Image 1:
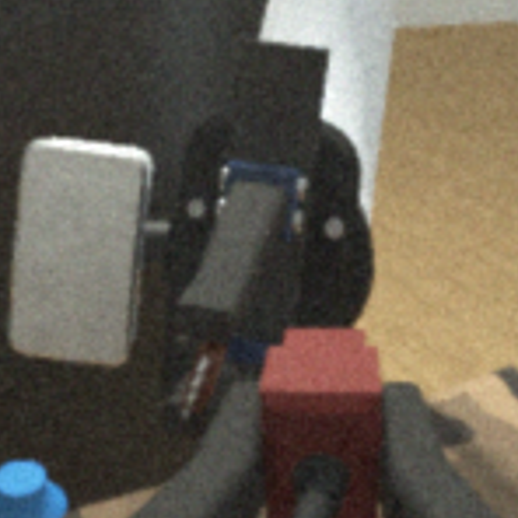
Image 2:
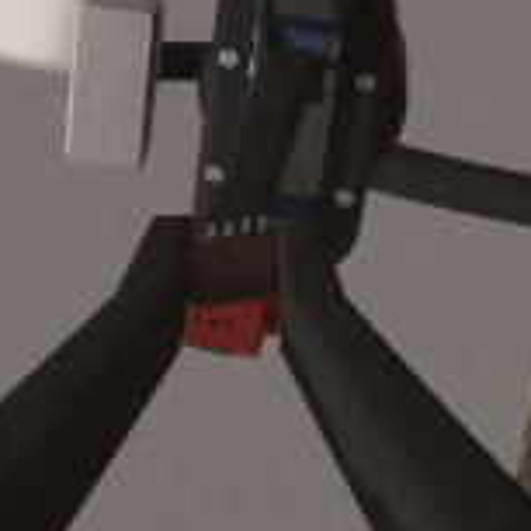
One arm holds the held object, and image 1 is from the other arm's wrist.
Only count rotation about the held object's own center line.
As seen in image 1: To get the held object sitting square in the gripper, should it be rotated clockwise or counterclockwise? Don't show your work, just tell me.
Counterclockwise

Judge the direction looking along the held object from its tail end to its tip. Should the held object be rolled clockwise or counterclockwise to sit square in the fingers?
Clockwise

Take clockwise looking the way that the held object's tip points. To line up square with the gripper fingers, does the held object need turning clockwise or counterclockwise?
Clockwise
